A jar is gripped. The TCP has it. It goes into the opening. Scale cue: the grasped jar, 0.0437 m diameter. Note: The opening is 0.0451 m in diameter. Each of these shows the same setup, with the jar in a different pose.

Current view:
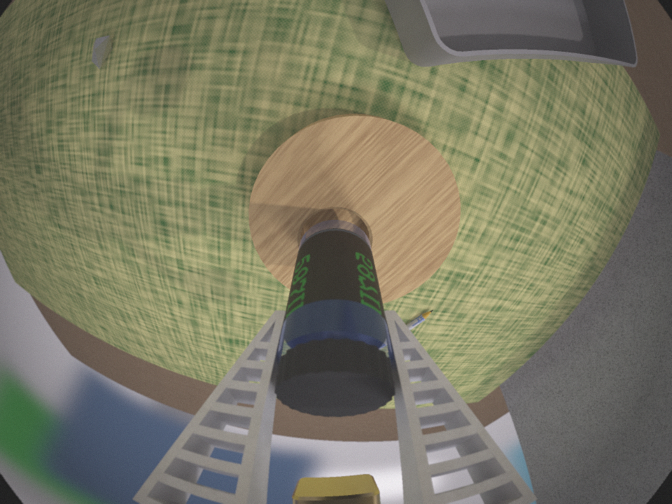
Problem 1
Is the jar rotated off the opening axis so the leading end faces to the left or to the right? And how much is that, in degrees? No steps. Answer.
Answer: 0°
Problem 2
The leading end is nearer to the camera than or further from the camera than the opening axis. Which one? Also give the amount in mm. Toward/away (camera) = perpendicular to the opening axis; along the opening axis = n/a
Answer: 0 mm
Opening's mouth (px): [335, 241]
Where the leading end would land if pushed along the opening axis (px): [335, 241]

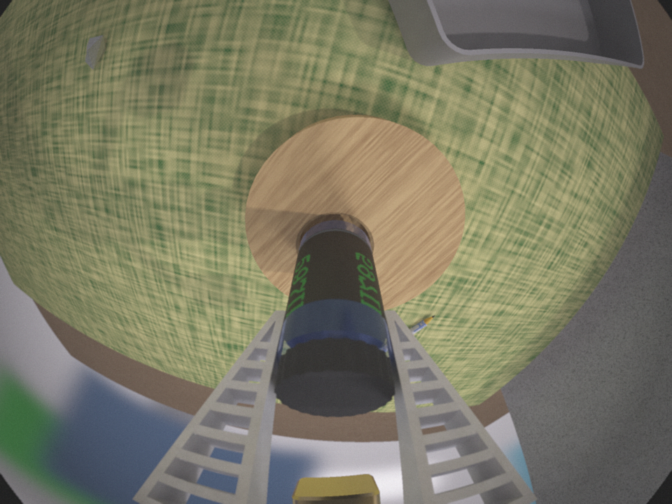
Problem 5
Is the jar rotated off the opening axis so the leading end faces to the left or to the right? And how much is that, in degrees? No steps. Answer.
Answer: 0°
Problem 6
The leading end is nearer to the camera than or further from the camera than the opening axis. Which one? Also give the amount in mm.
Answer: 0 mm
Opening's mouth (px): [334, 248]
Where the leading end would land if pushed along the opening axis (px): [335, 248]

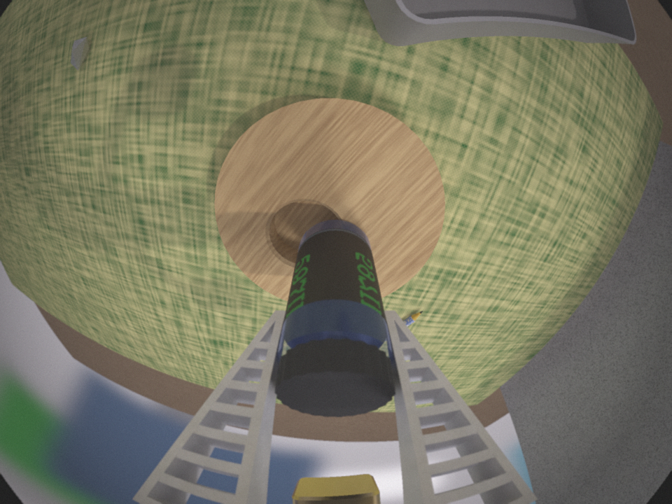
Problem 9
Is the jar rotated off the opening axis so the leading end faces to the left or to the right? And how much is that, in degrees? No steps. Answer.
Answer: 0°
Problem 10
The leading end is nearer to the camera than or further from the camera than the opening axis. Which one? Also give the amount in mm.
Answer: Further, 7 mm
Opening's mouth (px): [305, 237]
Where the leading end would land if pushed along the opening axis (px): [334, 250]

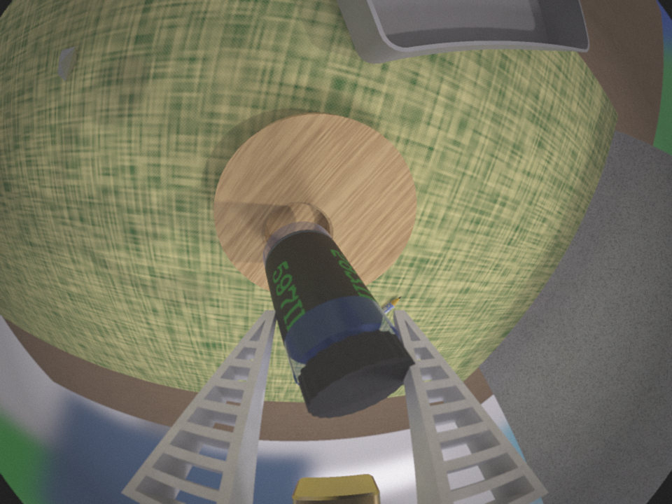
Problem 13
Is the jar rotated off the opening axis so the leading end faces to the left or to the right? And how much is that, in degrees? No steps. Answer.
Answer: Left, 12°
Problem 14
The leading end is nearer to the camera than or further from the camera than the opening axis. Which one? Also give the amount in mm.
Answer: 0 mm
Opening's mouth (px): [297, 235]
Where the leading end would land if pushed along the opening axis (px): [297, 235]

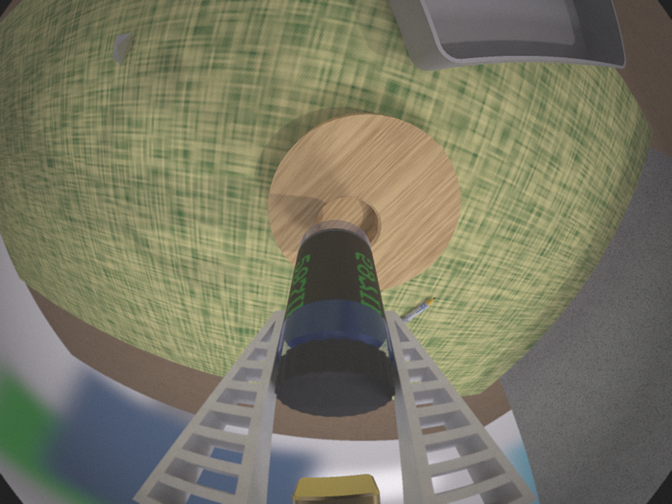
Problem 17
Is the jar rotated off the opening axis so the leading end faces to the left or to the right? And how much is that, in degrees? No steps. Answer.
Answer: 0°
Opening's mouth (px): [347, 228]
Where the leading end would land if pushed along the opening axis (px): [335, 228]

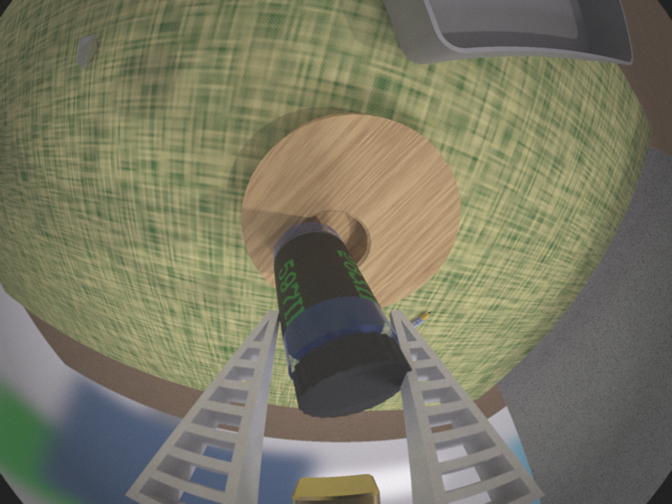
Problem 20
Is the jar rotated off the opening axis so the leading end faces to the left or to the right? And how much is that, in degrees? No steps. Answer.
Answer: Left, 12°
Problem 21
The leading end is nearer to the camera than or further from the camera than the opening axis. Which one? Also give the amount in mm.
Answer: Further, 2 mm
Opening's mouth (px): [332, 246]
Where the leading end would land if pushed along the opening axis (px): [308, 249]

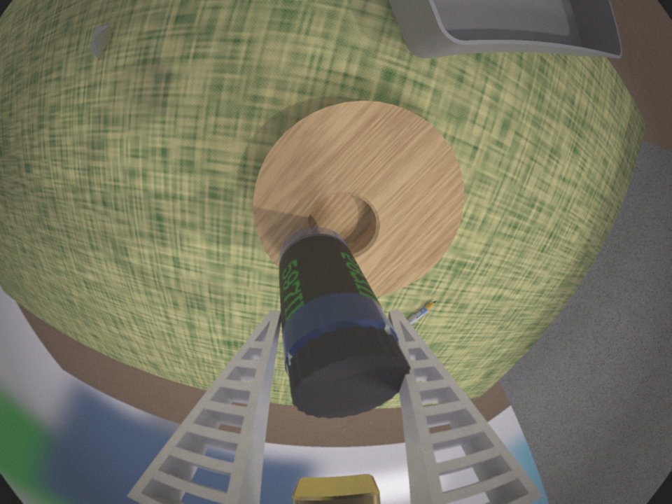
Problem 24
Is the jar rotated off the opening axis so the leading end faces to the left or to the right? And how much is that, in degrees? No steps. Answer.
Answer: Left, 9°
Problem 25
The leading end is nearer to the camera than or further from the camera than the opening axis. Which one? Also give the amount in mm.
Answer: Further, 13 mm
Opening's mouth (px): [342, 228]
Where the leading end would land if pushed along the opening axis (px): [314, 247]

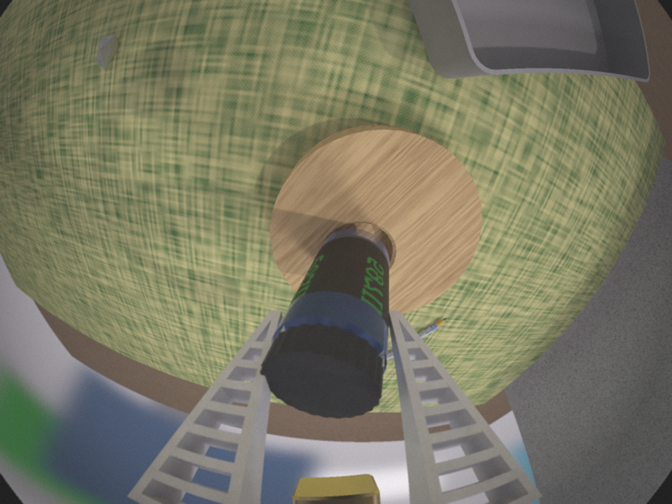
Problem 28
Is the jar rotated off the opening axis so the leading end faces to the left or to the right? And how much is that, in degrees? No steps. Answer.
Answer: Right, 10°
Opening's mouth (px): [358, 255]
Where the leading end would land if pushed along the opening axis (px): [353, 255]
